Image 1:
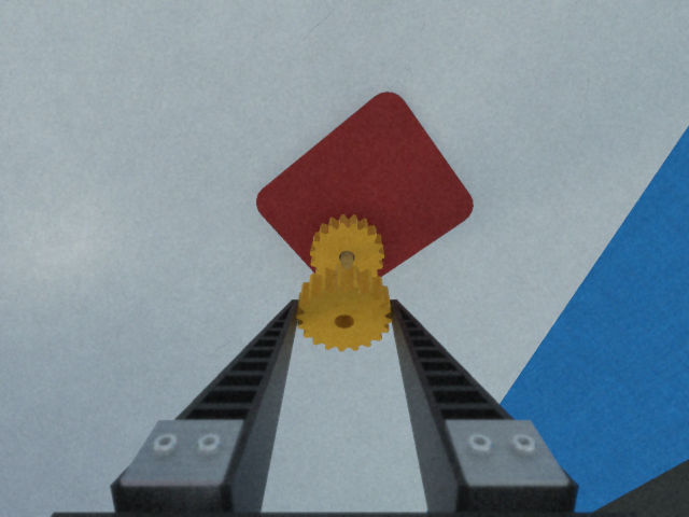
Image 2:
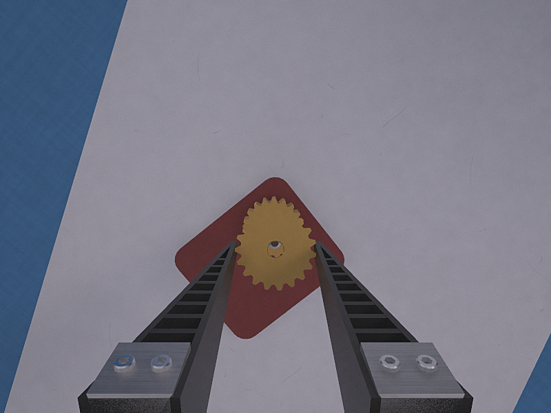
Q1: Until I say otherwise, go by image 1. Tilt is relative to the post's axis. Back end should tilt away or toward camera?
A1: toward
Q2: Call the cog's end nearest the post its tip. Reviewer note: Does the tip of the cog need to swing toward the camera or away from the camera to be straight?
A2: The tip needs to swing 15° away from the camera.
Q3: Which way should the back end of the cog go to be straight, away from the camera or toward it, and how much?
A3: Toward the camera, 15 degrees.
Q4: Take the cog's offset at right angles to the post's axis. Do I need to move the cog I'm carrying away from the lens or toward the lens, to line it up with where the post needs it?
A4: I need to move it away from the lens.
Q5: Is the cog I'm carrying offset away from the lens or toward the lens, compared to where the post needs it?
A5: It's offset toward the lens.
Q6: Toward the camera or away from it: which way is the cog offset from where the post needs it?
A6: Toward
